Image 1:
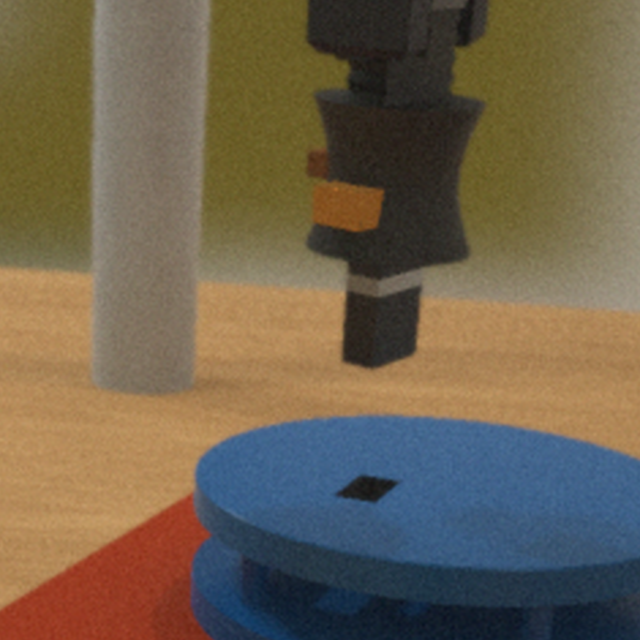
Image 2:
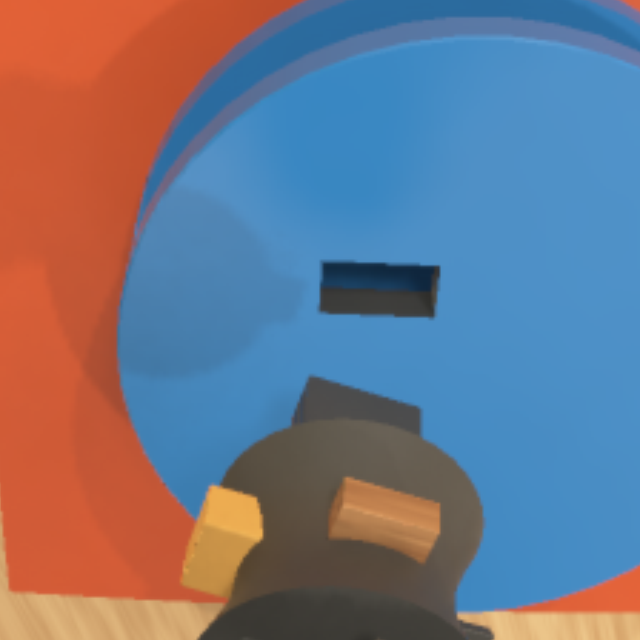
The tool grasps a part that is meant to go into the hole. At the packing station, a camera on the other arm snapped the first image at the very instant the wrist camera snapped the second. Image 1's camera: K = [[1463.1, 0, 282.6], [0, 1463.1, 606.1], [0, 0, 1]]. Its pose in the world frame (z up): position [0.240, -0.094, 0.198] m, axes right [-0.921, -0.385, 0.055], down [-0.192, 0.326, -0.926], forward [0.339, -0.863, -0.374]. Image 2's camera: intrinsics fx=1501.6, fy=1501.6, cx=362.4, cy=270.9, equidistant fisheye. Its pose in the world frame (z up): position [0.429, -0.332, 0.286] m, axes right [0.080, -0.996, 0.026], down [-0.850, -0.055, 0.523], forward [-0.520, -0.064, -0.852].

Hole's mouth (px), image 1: (367, 488)
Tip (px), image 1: (378, 358)
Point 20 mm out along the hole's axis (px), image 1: (376, 384)
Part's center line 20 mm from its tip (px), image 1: (387, 247)
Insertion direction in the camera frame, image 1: [-0.06, 0.93, 0.37]
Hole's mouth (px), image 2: (379, 289)
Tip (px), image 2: (356, 411)
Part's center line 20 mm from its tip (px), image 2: (349, 522)
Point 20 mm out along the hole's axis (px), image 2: (384, 376)
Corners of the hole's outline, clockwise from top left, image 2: (322, 260), (440, 265), (434, 318), (318, 313)
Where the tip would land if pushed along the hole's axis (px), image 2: (352, 296)
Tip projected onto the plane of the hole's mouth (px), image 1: (367, 494)
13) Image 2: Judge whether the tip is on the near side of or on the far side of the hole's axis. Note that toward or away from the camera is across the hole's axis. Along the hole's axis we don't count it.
Far side
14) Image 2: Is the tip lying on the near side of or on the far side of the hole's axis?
Far side
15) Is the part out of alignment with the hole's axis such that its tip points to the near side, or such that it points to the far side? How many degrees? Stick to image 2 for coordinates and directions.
1 degree to the near side
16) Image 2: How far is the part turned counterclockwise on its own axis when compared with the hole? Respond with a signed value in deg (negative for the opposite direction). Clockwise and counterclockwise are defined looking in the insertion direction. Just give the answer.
-15
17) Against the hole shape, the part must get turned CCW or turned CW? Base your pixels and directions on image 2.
CCW
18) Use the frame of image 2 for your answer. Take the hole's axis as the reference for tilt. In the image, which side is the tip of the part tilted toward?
Right
